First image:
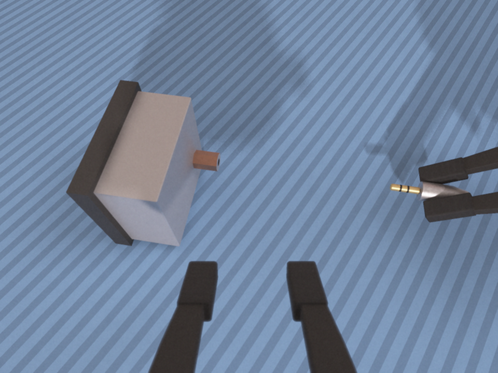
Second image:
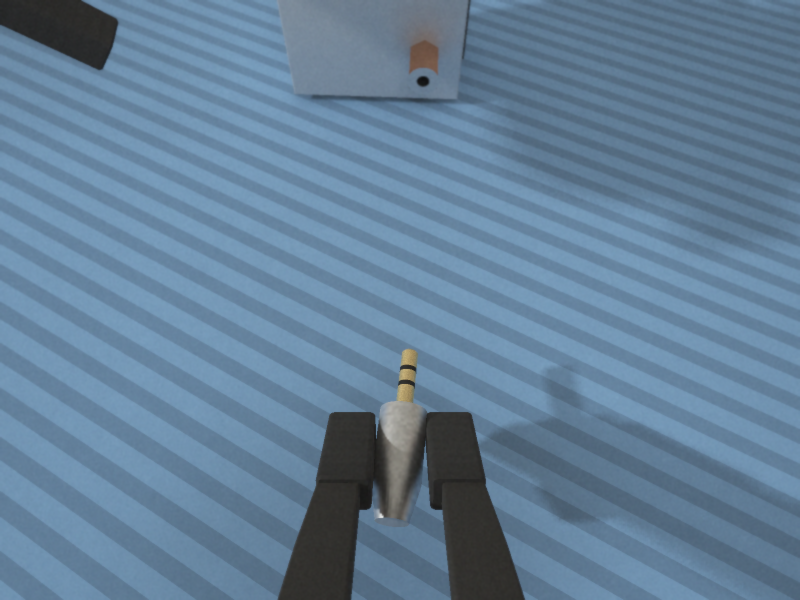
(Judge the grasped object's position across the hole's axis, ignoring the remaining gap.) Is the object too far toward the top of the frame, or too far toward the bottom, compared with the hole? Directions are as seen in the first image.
Too far toward the bottom
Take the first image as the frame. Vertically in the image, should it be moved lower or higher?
Higher
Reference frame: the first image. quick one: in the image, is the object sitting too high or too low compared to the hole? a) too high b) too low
b
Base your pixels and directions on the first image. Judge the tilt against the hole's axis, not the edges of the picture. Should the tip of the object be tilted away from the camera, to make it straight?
No
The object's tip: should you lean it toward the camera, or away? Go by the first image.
toward
